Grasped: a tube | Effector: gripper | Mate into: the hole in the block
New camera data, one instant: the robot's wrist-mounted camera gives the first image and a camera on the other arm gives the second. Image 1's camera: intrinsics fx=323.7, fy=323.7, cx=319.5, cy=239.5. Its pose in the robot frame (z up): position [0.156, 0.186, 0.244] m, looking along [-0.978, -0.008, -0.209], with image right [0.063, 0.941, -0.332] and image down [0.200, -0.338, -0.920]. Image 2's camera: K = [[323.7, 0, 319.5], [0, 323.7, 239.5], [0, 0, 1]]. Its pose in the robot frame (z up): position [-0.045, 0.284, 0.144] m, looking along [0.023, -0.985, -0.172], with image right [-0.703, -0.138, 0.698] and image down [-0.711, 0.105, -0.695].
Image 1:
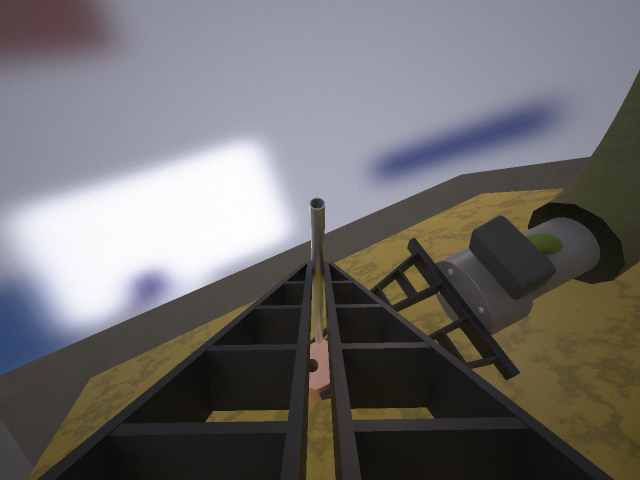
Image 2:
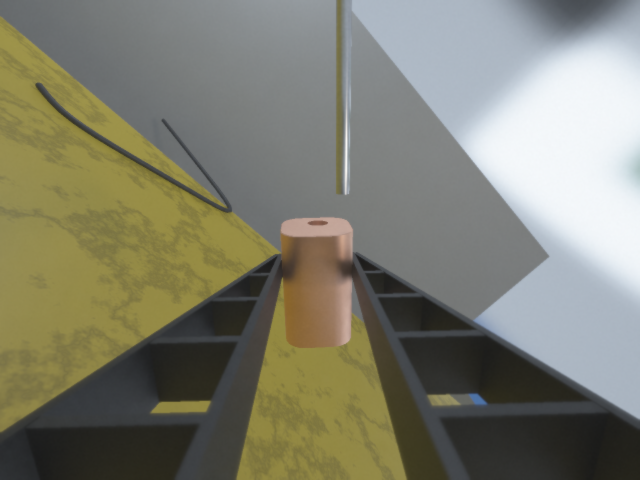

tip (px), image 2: (342, 193)
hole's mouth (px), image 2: (317, 223)
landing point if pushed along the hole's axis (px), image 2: (342, 228)
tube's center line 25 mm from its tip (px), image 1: (318, 325)
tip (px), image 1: (319, 339)
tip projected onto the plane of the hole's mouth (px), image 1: (319, 346)
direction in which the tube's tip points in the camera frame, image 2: [0.01, 0.95, 0.30]
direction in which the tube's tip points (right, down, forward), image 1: [0.00, 0.58, 0.81]

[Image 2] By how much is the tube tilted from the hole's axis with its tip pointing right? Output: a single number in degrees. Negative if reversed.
0

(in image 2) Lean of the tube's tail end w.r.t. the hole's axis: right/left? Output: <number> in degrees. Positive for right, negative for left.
0
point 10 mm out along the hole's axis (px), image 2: (317, 199)
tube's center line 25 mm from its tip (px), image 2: (343, 122)
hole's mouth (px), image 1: (311, 365)
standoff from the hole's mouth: 13.8 mm

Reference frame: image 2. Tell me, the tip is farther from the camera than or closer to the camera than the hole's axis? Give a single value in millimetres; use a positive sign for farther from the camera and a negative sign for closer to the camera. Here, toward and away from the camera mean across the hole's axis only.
-9.1

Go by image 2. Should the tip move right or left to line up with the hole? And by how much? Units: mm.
9.8 mm left

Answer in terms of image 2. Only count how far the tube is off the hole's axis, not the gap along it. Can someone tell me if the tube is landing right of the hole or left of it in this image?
It's landing right of it.

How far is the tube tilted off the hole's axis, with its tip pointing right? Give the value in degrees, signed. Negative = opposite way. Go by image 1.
0
